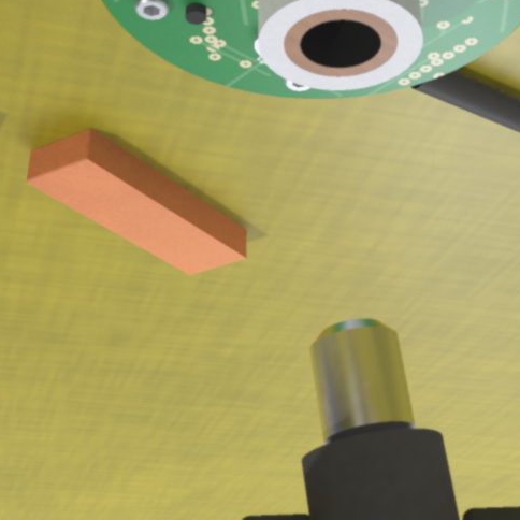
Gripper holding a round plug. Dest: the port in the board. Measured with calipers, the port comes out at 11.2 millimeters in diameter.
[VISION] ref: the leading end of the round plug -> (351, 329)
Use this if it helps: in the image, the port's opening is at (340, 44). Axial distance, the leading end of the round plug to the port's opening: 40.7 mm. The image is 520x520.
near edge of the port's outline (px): (339, 19)
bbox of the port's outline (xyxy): [299, 19, 381, 67]
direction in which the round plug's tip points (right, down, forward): [-0.17, -0.86, 0.49]
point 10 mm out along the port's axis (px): (343, 105)
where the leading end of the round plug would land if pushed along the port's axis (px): (341, 50)
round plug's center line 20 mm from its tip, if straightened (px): (358, 504)

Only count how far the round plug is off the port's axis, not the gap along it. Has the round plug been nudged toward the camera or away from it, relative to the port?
Away from it

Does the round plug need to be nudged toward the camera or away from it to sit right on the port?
Toward it

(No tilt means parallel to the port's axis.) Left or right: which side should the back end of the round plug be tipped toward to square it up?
Left

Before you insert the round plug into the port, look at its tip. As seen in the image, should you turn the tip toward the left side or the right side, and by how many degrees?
The right side, 7 degrees

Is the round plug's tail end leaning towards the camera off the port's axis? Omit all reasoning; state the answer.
no

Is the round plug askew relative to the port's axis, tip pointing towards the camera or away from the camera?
towards

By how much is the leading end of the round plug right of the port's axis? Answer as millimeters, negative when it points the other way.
0.0
